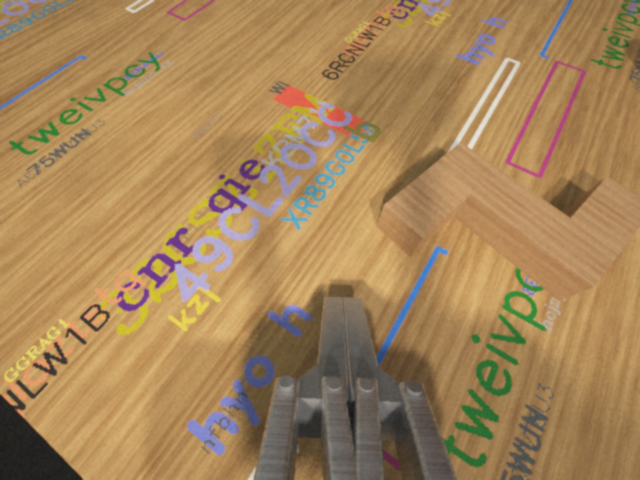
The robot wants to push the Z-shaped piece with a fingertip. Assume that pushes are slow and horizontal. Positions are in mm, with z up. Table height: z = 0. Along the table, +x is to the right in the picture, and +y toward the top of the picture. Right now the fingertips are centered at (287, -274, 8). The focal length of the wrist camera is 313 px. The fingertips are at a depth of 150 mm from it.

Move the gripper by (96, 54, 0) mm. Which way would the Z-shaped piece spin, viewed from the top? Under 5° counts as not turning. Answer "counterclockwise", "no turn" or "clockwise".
no turn
